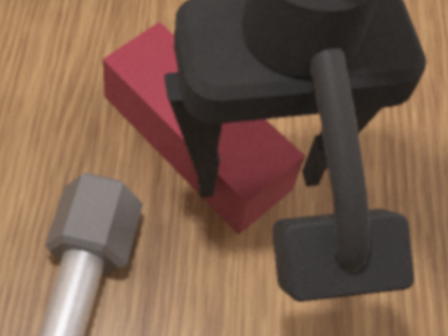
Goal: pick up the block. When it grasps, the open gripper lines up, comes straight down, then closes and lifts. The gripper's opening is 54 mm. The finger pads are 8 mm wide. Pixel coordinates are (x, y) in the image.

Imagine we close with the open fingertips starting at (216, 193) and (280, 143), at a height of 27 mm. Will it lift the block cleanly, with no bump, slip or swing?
Yes.
